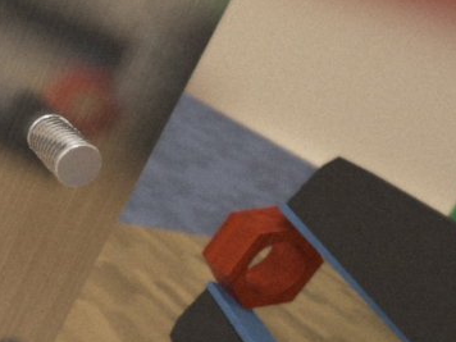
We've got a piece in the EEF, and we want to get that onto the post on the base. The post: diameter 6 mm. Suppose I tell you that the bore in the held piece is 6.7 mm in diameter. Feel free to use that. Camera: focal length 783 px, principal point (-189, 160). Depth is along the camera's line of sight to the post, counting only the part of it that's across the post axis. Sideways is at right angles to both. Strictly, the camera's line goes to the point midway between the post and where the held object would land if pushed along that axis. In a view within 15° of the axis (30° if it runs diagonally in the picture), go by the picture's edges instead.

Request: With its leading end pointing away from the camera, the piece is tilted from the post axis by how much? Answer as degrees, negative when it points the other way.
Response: -2
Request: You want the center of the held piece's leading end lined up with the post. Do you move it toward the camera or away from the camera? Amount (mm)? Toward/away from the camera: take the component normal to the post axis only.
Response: 15 mm toward
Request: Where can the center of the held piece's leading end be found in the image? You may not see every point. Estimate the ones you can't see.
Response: (246, 244)
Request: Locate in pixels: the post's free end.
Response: (79, 166)
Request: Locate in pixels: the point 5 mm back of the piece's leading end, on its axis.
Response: (275, 268)
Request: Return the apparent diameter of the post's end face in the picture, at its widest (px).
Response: 49
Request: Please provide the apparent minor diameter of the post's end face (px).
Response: 40
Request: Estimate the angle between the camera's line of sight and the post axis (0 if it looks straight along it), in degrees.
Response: 35
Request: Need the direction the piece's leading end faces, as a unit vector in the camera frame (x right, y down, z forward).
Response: [-0.13, -0.42, 0.90]
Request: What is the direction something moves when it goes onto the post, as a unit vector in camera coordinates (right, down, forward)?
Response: [-0.10, -0.41, 0.90]
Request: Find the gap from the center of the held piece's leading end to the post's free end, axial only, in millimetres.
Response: 11
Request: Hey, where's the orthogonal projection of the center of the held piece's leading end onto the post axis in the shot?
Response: (120, 209)
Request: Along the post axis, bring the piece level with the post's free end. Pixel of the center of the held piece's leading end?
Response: (193, 199)
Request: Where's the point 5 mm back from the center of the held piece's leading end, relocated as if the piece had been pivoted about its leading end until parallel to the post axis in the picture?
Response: (274, 268)
